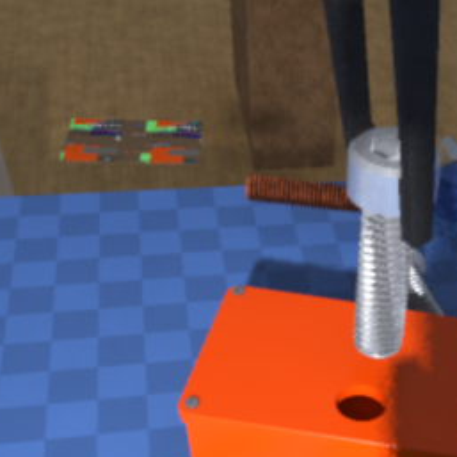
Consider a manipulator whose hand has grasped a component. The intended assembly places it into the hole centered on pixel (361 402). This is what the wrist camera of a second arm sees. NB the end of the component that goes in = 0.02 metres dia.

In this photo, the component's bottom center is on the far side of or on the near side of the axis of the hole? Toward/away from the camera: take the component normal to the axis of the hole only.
Far side
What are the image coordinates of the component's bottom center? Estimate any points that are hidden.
(377, 343)
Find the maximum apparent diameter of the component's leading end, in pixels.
45
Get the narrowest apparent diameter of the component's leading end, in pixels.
29
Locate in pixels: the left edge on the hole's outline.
(335, 400)
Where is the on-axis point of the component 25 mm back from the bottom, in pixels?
(382, 293)
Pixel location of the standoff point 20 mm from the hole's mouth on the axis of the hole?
(364, 365)
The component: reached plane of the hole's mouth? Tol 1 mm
No
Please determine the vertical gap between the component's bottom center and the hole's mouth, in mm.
8.9
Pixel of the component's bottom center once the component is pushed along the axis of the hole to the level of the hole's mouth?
(376, 359)
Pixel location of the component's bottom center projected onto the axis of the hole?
(362, 386)
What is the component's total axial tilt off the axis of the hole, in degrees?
0.0
